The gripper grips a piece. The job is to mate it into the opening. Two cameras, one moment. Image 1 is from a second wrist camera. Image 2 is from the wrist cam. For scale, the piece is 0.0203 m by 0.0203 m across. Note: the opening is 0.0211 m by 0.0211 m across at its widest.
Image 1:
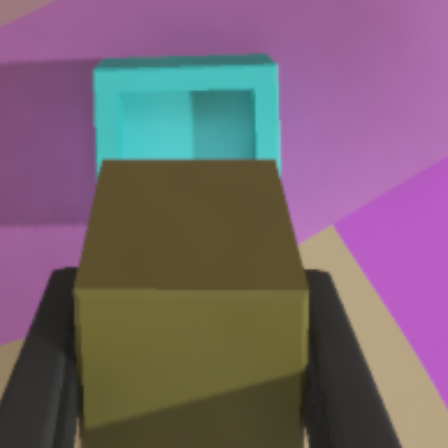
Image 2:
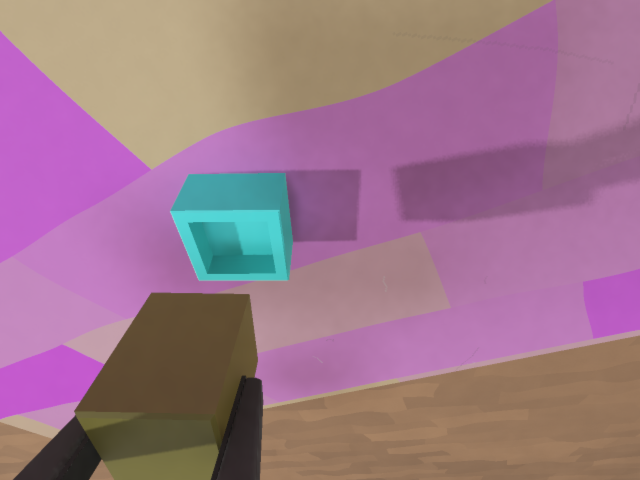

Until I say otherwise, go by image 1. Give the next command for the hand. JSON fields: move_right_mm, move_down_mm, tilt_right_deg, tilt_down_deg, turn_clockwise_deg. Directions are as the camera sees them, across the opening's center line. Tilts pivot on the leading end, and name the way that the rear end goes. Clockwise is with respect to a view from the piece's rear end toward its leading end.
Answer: {"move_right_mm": -0.2, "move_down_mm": -3.1, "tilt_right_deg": 0, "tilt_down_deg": -12, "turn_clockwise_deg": -1}
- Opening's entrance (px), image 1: (187, 159)
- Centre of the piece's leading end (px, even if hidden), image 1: (188, 235)
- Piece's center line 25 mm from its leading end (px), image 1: (191, 379)
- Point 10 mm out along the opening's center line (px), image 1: (187, 175)
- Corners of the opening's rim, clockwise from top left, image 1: (116, 92), (254, 88), (258, 226), (121, 229)
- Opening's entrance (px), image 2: (234, 249)
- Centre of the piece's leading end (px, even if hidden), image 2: (209, 326)
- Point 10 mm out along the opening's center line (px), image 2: (227, 277)
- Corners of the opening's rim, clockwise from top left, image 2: (187, 222), (267, 221), (276, 273), (207, 274)
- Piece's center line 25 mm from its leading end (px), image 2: (164, 441)
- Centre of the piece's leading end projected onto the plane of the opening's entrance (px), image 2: (232, 241)
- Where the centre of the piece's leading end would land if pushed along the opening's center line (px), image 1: (188, 179)
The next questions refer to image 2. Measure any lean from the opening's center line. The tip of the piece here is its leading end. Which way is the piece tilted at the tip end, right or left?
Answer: Right
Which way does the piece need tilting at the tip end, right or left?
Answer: Left
